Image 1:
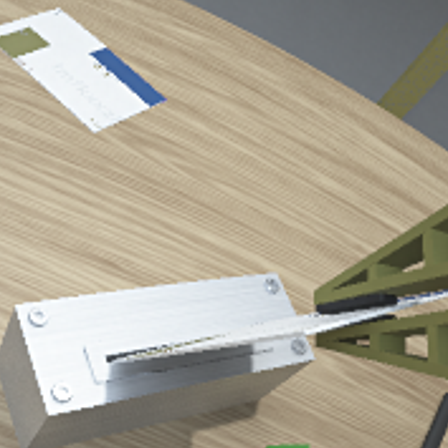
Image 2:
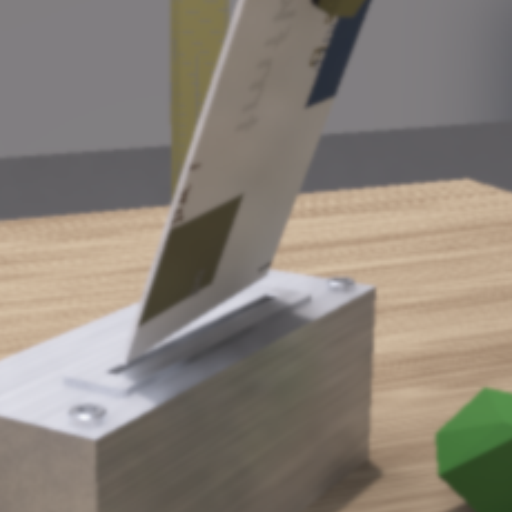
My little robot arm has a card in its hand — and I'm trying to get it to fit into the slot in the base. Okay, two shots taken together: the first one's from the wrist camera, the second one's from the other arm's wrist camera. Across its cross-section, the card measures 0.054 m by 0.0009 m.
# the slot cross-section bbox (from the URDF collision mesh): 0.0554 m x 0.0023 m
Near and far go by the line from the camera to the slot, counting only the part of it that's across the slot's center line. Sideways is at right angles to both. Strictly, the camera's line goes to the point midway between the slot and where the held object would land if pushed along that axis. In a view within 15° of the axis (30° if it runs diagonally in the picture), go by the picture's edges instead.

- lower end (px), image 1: (190, 342)
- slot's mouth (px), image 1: (186, 345)
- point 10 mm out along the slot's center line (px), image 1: (200, 330)
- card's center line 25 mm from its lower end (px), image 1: (235, 334)
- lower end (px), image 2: (200, 315)
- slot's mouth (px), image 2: (199, 330)
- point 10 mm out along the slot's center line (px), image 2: (199, 277)
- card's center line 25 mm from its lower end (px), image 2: (242, 196)
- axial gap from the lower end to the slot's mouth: 2.8 mm
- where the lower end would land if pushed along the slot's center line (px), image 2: (200, 330)
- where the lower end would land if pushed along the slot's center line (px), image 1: (186, 345)

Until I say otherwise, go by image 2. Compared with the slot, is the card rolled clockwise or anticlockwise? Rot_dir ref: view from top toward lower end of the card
anticlockwise

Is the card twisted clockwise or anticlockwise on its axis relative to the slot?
anticlockwise

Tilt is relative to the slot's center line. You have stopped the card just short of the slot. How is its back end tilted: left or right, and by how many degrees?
Right, 17°

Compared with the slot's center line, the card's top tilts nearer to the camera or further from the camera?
nearer

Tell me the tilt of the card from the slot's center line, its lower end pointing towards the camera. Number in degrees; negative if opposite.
-13

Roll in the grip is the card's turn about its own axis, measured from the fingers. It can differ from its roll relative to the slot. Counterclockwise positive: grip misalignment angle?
+16°

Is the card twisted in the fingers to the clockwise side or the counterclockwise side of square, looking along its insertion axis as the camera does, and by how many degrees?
the counterclockwise side, 16 degrees

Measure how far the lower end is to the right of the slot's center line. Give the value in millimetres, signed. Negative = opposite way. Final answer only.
0.2

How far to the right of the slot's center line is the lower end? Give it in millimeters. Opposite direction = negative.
0.2
